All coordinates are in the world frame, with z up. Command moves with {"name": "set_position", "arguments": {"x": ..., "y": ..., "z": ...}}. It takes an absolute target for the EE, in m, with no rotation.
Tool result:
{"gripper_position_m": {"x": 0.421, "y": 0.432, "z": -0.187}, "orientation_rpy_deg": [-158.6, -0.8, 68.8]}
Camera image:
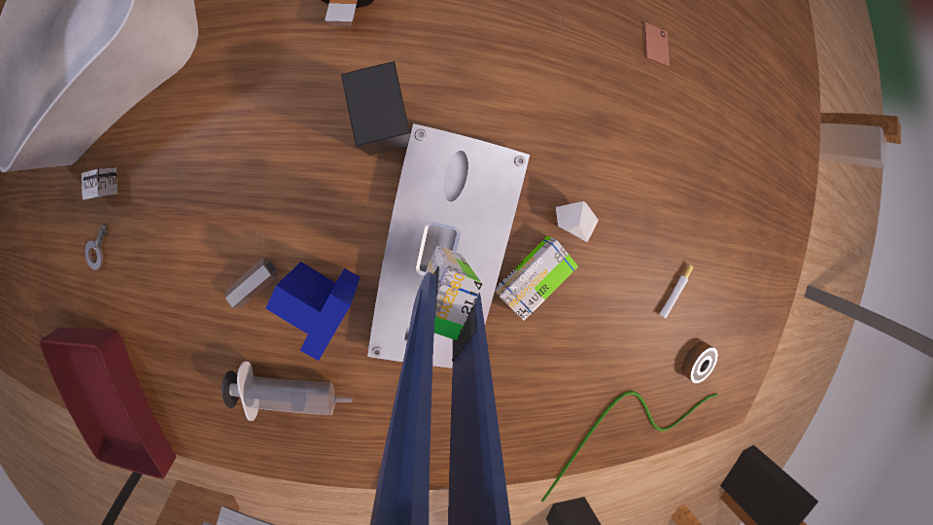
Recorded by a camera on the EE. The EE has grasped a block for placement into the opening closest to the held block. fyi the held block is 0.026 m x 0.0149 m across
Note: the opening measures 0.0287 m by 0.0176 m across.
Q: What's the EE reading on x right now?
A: 0.421
